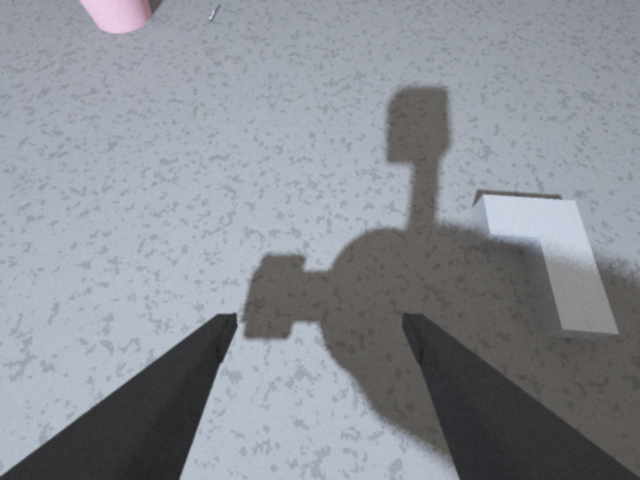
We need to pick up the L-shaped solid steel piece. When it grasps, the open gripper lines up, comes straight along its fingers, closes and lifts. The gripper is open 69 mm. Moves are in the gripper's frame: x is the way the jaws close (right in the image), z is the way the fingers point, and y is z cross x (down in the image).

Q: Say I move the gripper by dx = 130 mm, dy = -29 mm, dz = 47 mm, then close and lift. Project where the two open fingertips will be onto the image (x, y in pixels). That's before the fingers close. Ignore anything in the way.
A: (499, 223) and (628, 223)

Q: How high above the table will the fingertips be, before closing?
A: 19 mm

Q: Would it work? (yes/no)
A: no

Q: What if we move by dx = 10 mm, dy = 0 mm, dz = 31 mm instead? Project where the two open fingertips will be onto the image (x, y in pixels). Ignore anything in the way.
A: (271, 285) and (406, 285)
